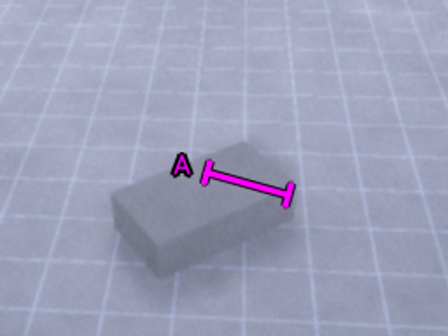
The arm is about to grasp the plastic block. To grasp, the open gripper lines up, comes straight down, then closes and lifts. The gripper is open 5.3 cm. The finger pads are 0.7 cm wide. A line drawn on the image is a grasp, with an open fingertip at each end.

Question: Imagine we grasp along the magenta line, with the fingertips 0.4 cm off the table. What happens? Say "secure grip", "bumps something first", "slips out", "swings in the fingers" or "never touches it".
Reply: slips out
